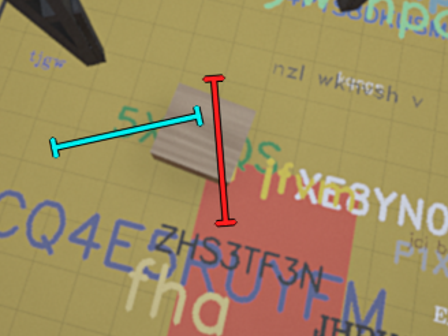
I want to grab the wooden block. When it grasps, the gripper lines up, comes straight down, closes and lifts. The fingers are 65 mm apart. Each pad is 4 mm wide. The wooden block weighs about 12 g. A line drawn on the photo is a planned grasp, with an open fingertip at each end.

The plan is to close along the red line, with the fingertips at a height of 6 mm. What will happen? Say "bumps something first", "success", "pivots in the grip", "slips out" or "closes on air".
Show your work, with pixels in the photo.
Open fingertips: [213, 78] and [225, 222]
Way in: clear.
The fingers overlap it by 11 mm from their tips.
Width at the pads: 37 mm
Once gripped, the pads press on it about 10° from head-on.
Weight: about 12 g
Center of mass: [203, 135], 8 mm horizontally from the middle of where it's gripped
The pads can hold that.
Answer: success
